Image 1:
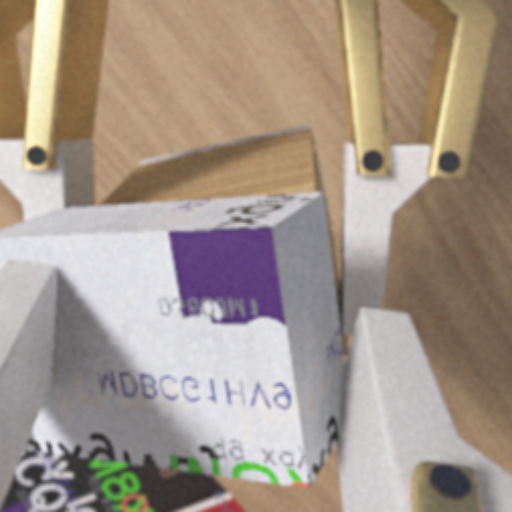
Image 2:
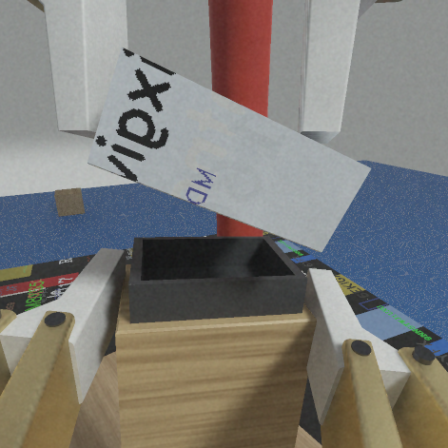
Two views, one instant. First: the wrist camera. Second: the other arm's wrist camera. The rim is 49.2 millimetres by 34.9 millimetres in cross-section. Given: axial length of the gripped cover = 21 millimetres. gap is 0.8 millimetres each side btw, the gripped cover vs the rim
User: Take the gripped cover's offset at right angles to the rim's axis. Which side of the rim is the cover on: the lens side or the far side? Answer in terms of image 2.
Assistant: the lens side
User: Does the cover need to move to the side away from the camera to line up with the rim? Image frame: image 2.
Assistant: Yes
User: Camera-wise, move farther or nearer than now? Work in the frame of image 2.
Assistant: Farther
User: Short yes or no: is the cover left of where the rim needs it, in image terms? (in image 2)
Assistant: Yes
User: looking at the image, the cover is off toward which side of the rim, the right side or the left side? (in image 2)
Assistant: the left side
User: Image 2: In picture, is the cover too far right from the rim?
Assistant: No
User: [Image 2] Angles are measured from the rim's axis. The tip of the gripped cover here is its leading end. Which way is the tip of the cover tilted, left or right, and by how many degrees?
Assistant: Left, 20 degrees
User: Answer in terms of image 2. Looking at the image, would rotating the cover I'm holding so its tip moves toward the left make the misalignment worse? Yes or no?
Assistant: Yes
